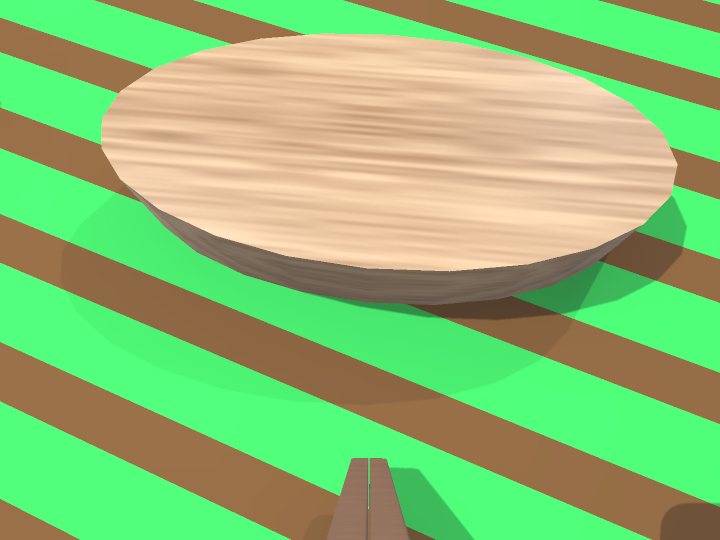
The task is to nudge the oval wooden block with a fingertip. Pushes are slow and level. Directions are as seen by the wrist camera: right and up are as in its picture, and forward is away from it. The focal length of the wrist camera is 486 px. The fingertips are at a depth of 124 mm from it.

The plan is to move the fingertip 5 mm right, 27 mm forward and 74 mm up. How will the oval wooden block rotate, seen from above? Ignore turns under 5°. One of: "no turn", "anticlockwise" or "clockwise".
no turn

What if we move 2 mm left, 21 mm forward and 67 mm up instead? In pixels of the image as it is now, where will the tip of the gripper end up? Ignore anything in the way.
(361, 216)

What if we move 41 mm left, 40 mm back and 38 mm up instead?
(136, 344)

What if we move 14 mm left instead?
(314, 468)

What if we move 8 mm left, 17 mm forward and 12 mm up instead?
(339, 401)
